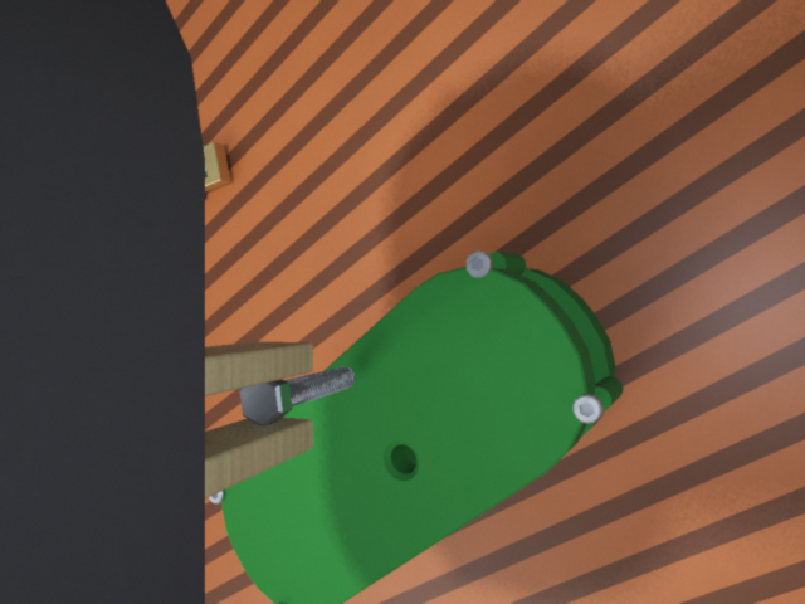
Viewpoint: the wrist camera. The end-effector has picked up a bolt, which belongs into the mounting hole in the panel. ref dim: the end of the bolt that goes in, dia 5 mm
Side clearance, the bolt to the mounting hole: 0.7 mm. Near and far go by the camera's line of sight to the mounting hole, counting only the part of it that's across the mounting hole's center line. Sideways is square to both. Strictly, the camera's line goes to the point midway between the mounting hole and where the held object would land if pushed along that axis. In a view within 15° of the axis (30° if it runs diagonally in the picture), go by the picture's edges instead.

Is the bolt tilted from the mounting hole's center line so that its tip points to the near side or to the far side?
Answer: Far side
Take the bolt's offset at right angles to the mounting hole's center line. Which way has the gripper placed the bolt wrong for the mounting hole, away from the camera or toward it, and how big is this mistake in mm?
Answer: Away from the camera, 3.8 mm.
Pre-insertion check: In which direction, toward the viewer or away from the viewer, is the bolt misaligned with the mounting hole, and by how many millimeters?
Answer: Away from the viewer, 3.8 mm
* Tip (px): (345, 377)
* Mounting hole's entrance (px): (400, 460)
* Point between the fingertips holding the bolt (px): (286, 393)
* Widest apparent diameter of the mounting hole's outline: 31 px
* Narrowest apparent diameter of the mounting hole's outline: 25 px
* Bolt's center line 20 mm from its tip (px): (300, 390)
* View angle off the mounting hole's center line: 34°
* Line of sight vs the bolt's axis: 26°
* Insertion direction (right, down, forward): [0.49, -0.05, 0.87]
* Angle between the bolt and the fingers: 0°
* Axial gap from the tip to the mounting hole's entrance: 2.8 mm
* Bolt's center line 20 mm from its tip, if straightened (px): (285, 393)
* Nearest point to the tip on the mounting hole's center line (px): (394, 464)
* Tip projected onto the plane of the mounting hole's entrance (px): (352, 375)
